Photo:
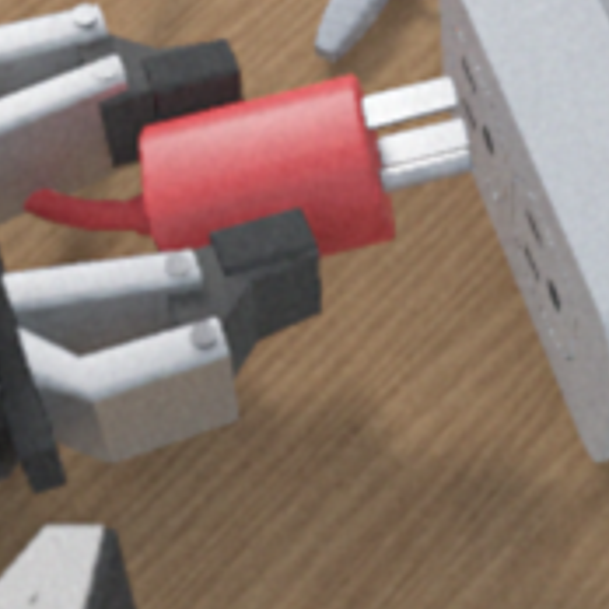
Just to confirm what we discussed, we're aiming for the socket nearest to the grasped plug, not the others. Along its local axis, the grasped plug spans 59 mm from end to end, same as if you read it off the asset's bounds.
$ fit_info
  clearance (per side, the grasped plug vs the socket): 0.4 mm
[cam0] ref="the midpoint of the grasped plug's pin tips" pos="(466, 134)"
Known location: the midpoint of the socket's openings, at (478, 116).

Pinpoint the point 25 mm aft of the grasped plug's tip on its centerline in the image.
(336, 167)
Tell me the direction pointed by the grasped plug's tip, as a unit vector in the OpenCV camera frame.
[0.97, -0.23, -0.06]
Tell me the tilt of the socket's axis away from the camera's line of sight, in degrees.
79
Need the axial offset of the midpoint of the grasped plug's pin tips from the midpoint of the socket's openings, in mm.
4
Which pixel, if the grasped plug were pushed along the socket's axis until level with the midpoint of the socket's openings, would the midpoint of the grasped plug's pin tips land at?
(486, 128)
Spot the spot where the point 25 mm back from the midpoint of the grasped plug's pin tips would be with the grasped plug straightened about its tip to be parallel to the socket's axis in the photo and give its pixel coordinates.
(337, 172)
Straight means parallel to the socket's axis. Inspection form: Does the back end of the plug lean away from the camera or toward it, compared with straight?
The back end leans 11° away from the camera.
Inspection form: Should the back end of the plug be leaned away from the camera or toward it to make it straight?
The back end should be leaned 11° toward the camera.
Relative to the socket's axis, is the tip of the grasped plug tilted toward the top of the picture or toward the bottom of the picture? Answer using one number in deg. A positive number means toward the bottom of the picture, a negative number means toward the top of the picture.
+2
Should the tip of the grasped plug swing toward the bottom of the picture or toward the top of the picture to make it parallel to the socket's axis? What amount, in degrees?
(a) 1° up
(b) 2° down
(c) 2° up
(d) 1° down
c
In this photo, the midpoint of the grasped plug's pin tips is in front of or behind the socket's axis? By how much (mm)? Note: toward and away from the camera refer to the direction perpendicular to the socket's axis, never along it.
Hard to tell from this view: probably between 7 mm in front and 8 mm behind. I'd look again from closer, or from another side.
